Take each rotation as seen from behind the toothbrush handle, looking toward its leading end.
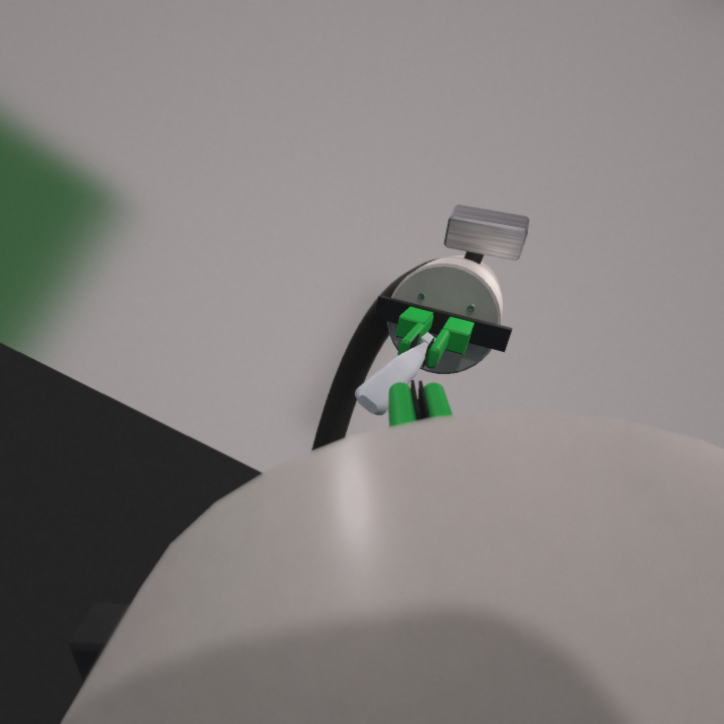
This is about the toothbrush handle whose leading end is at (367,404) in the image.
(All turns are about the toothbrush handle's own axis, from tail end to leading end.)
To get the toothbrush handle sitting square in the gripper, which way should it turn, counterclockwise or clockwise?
clockwise
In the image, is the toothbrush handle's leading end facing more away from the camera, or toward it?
toward
